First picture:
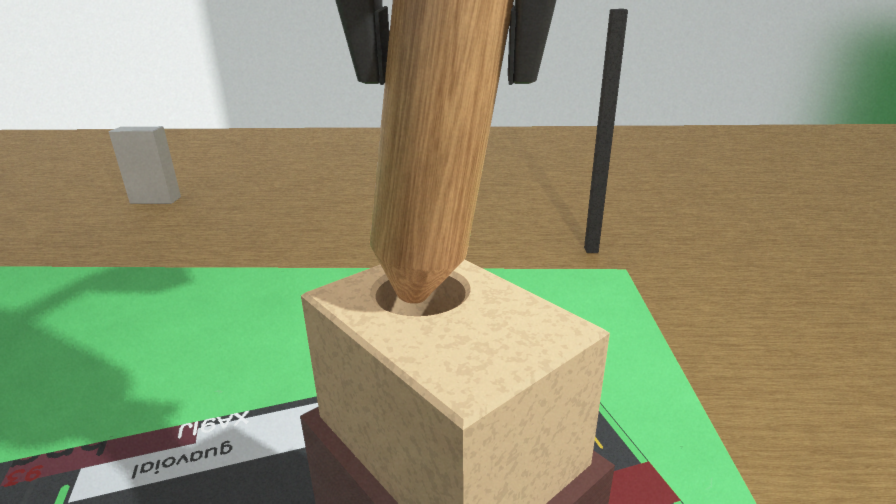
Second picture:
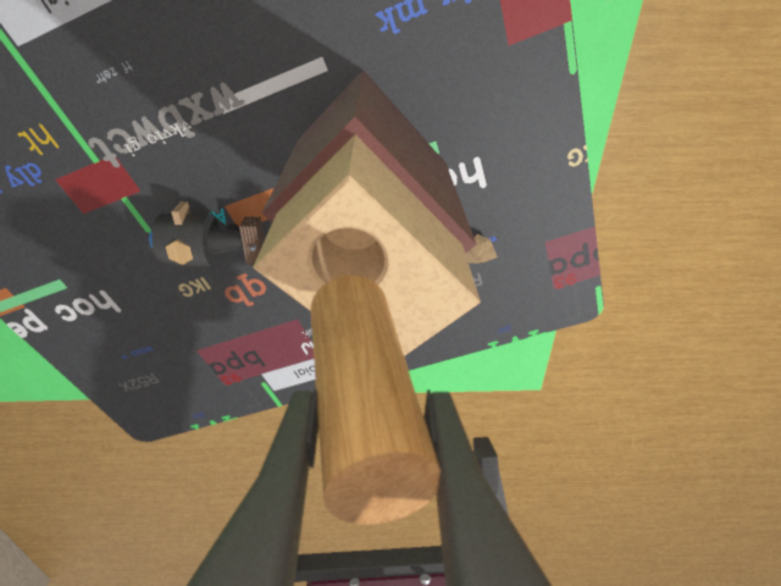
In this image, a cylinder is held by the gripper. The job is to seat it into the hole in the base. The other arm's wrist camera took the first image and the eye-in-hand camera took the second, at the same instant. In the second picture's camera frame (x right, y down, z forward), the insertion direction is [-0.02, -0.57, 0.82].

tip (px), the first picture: [411, 295]
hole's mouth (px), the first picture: [420, 288]
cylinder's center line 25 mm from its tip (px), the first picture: [423, 214]
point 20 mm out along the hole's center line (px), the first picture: [417, 227]
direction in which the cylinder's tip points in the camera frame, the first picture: [-0.15, 0.89, 0.44]
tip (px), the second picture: [344, 283]
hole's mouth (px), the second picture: [348, 262]
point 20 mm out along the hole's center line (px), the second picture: [344, 293]
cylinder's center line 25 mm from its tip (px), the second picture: [352, 324]
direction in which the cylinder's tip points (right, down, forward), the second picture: [-0.19, -0.56, 0.81]
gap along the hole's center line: 2.2 mm
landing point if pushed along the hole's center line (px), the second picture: [344, 280]
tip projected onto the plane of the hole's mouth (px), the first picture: [412, 302]

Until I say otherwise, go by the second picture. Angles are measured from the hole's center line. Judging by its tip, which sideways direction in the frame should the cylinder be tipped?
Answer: Right

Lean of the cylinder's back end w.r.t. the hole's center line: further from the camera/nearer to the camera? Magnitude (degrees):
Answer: nearer, 2 degrees

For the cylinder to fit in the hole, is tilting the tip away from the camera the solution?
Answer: No

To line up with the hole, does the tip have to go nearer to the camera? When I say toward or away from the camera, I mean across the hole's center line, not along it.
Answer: yes

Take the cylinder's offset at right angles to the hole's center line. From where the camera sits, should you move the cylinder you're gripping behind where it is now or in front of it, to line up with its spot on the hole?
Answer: In front
